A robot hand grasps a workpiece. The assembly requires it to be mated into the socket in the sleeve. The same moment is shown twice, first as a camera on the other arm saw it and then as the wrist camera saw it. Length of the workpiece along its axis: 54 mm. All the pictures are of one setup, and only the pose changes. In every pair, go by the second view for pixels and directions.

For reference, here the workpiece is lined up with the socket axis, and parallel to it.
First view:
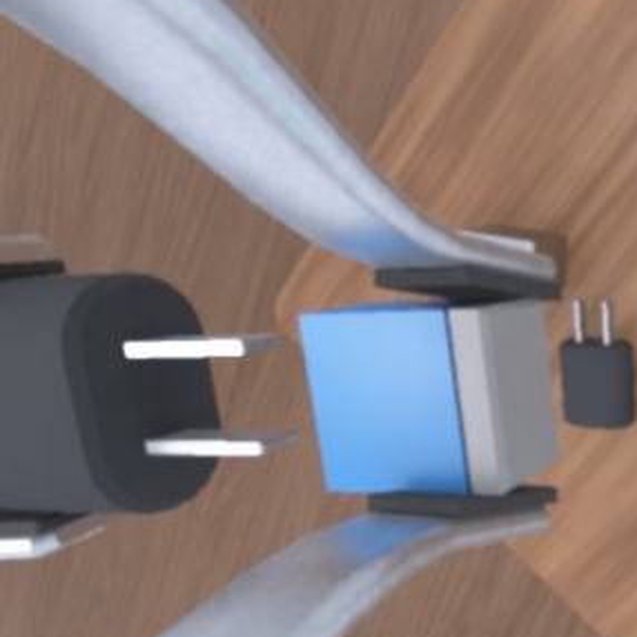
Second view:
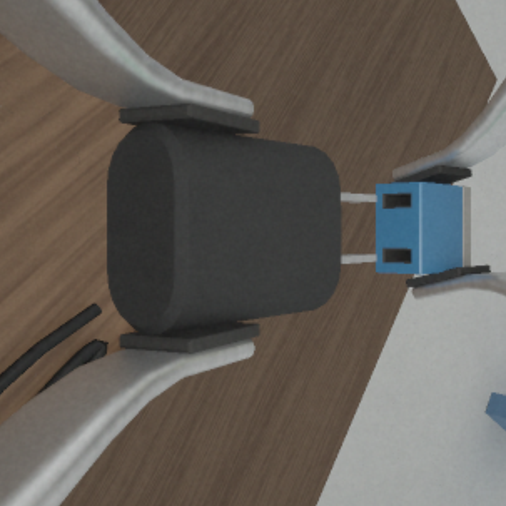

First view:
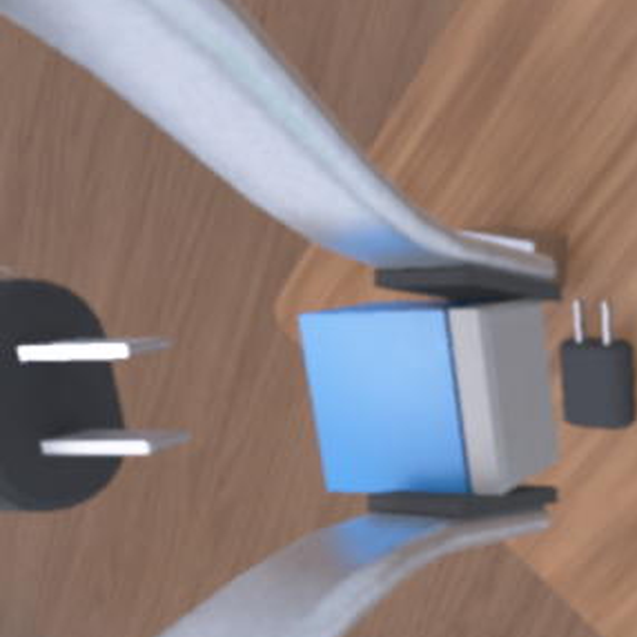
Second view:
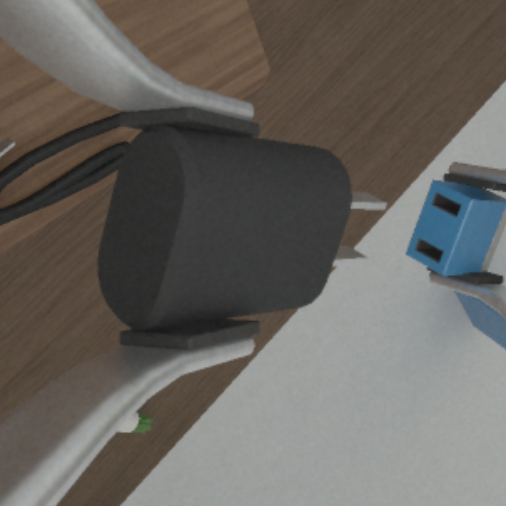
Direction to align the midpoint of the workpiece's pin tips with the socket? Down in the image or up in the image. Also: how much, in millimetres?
Up, 0.1 mm
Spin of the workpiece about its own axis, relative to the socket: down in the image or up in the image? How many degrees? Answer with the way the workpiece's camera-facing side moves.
0.0°
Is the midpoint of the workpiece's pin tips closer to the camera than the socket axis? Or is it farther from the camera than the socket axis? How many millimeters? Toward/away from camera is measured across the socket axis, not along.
Closer, 0.2 mm
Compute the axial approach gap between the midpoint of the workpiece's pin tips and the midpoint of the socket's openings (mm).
28.6 mm

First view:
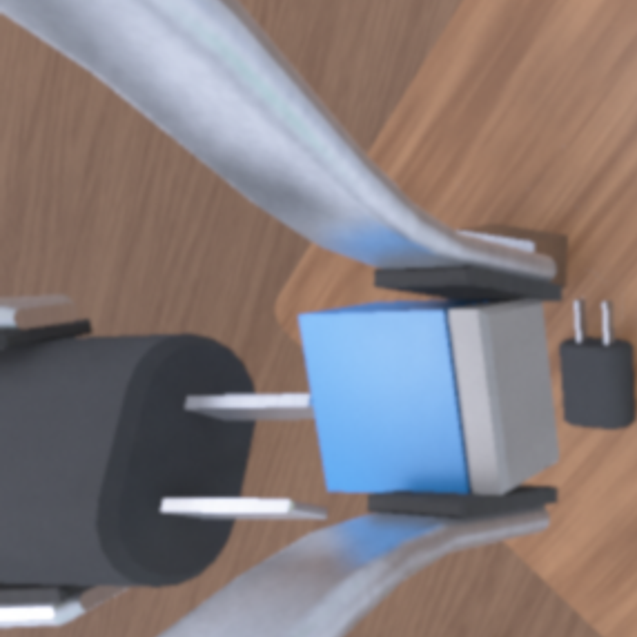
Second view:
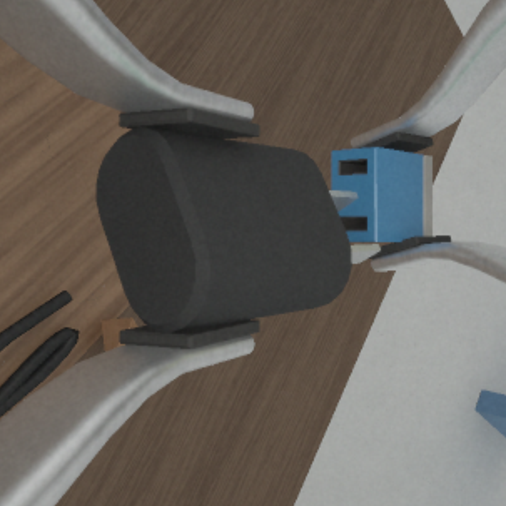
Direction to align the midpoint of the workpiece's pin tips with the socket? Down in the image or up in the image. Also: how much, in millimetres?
Up, 7.0 mm
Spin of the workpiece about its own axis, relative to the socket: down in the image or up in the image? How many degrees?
Up, 27.4°
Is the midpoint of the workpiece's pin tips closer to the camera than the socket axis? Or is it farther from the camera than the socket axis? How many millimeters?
Closer, 4.1 mm
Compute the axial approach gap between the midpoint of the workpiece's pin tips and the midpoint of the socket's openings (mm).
2.5 mm

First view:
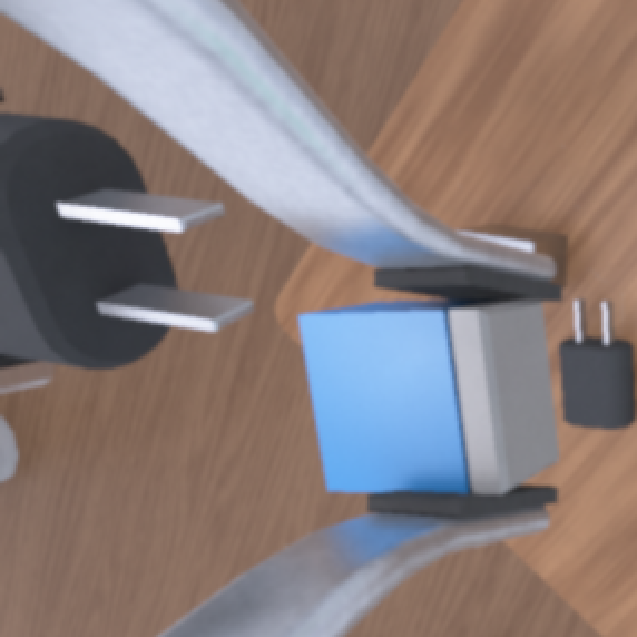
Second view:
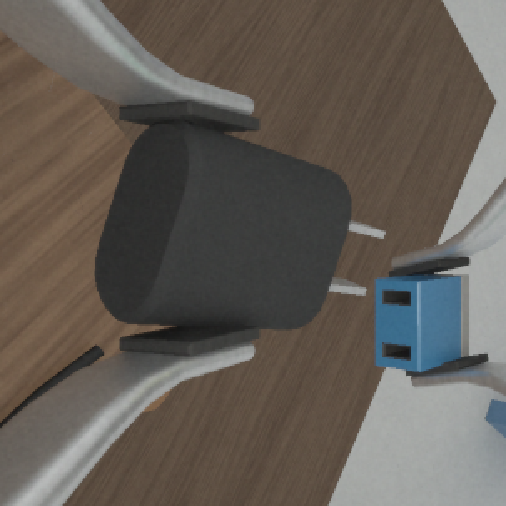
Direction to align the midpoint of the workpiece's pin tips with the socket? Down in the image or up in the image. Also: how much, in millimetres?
Down, 15.4 mm
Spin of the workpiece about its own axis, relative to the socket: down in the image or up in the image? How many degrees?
Down, 16.4°
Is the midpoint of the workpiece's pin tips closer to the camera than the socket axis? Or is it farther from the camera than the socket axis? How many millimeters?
Closer, 4.4 mm
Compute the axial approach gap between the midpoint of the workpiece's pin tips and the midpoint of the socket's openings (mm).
13.9 mm

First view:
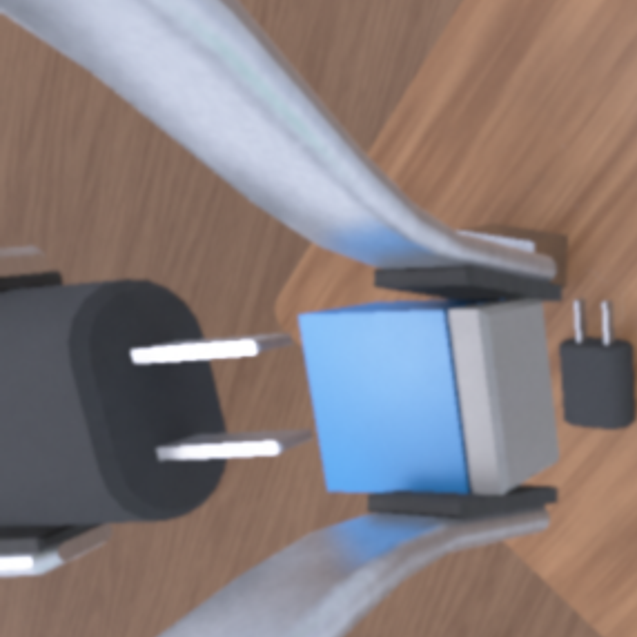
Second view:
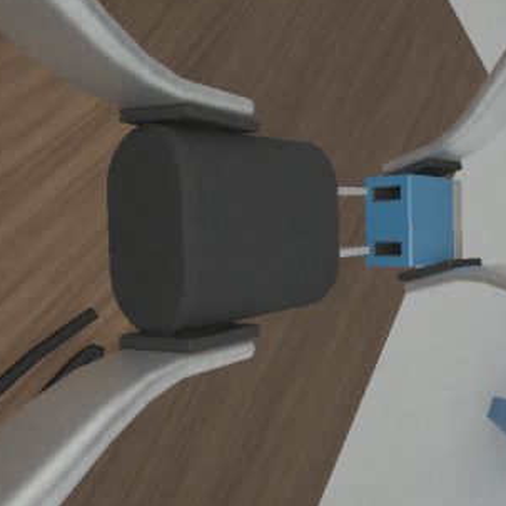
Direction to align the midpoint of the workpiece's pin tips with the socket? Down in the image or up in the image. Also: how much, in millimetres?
0.0 mm
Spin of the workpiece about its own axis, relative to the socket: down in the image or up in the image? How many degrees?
Down, 0.9°
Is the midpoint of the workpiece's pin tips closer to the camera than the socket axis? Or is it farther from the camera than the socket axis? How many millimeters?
Farther, 0.6 mm
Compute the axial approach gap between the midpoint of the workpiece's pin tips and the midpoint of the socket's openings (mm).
9.9 mm
